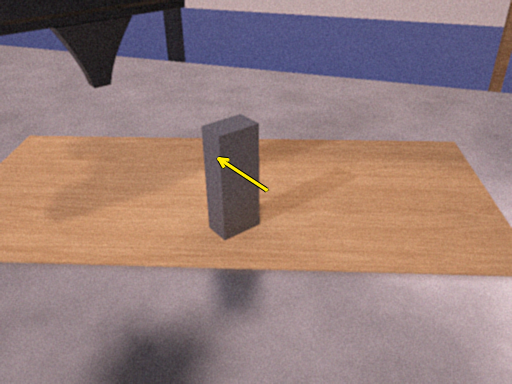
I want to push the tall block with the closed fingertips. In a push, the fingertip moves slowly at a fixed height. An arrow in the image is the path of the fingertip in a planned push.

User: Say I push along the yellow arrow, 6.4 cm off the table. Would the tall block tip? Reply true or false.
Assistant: true
